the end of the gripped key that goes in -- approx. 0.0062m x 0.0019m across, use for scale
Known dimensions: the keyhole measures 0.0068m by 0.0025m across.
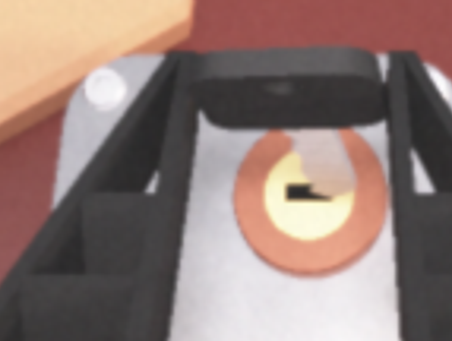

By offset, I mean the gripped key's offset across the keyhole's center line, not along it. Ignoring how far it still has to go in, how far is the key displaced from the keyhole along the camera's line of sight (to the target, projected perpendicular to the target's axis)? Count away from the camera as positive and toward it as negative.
-2.8 mm

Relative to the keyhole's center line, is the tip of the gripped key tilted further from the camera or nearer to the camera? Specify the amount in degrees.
Further, 1°

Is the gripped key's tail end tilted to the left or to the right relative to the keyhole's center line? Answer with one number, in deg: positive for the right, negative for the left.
-2

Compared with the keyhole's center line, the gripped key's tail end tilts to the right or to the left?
Left

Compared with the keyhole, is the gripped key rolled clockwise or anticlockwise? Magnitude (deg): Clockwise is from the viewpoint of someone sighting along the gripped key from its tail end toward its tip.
Anticlockwise, 2°

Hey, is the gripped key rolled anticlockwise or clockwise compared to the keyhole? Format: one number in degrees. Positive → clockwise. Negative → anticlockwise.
-2

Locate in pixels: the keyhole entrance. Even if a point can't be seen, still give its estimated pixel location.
(309, 192)

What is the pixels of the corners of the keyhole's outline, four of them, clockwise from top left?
(285, 183), (334, 184), (333, 202), (284, 201)

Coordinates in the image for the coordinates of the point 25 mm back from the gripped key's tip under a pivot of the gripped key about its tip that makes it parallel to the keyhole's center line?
(315, 131)

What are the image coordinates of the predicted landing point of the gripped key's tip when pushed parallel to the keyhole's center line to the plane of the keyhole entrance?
(339, 203)
